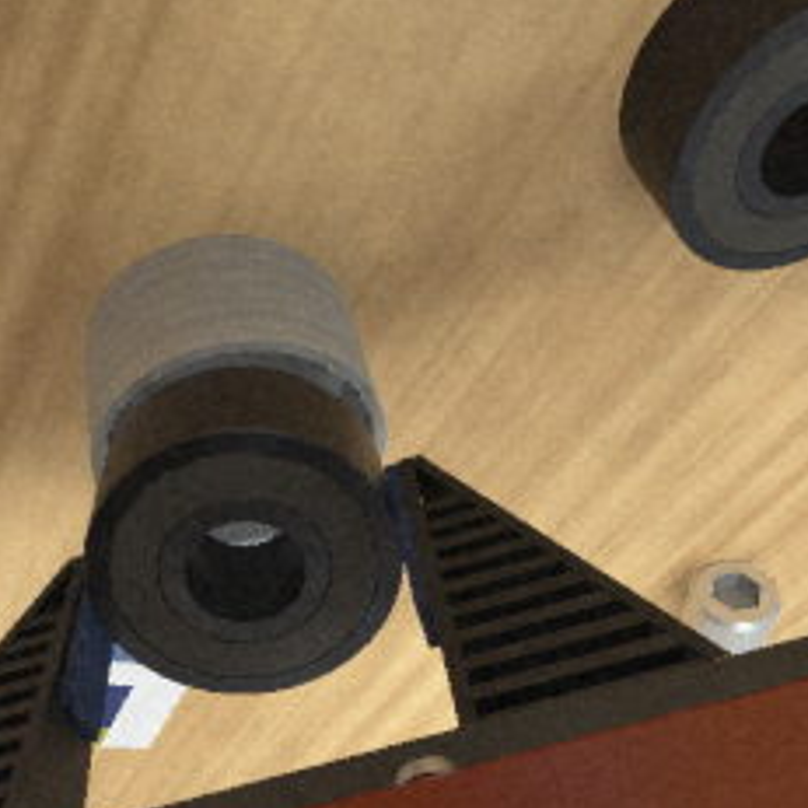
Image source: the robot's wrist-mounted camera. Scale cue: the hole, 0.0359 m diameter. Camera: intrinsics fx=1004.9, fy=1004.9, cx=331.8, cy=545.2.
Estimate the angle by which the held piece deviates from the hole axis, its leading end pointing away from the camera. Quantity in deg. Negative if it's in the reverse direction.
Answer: 19
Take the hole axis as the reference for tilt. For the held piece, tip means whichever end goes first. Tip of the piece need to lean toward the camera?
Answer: Yes
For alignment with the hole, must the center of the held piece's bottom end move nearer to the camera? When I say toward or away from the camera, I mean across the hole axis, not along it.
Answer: no
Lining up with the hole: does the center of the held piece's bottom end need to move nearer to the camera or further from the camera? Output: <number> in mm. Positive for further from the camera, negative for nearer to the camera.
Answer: 3
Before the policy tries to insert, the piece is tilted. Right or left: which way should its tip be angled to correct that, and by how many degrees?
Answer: Left, 5 degrees
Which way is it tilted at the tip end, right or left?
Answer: right
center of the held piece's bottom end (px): (244, 499)
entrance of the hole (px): (242, 458)
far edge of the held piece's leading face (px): (262, 612)
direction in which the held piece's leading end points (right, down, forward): [-0.08, -0.53, 0.84]
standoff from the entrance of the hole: 10 mm
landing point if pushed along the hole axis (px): (234, 444)
